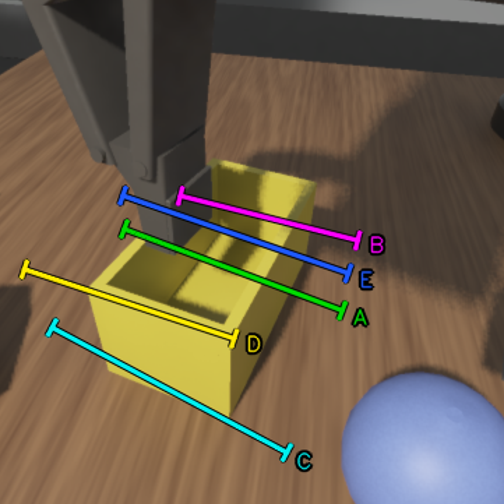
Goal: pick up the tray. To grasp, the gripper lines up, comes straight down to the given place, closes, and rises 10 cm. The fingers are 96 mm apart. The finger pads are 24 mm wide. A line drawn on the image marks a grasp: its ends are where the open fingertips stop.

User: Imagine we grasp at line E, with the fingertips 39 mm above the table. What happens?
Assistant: It's held firmly, and lifts cleanly.
